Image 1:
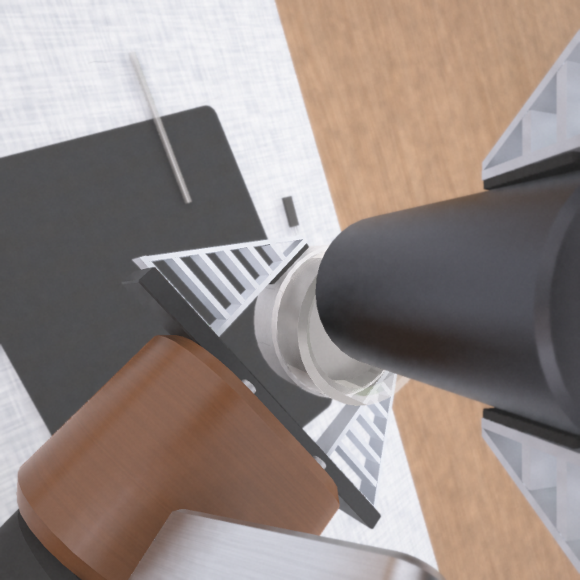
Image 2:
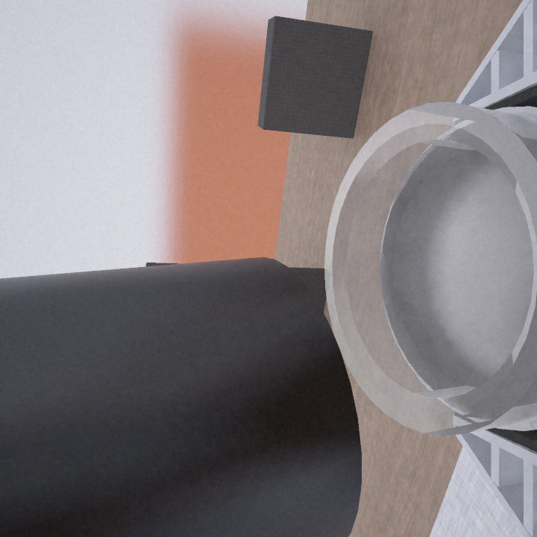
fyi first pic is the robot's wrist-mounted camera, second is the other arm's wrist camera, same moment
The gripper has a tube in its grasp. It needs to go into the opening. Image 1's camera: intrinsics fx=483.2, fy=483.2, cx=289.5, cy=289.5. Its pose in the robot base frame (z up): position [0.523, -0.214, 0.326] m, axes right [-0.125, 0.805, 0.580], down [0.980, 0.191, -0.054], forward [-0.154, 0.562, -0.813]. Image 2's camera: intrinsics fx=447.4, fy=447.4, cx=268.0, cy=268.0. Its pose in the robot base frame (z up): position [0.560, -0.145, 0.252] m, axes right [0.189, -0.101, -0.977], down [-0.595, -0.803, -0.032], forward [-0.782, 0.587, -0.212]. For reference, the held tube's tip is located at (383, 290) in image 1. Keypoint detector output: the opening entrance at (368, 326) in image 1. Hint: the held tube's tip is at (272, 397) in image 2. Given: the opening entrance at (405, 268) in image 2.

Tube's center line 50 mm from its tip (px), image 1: (547, 299)
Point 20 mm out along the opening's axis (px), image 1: (410, 335)
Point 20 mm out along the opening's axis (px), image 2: (293, 269)
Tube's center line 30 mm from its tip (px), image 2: (25, 456)
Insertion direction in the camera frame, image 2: [0.92, 0.00, 0.40]
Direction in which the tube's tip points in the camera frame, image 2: [0.89, -0.08, 0.44]
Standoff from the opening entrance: 23.3 mm
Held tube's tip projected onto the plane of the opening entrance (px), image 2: (407, 380)
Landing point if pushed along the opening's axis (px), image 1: (336, 286)
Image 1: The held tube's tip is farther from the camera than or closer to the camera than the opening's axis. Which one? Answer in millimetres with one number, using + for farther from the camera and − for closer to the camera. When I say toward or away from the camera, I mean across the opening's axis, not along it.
-13.9
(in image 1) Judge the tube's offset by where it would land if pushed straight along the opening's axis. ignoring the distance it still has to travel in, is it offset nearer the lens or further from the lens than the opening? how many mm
nearer the lens, 13.9 mm
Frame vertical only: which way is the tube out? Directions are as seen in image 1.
Toward the top
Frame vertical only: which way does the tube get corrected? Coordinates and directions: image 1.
Toward the bottom
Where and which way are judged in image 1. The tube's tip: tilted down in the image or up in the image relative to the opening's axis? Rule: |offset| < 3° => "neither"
neither
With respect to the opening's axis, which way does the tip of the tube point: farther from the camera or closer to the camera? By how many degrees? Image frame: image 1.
Farther, 5°
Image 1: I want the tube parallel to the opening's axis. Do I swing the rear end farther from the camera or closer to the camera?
Farther
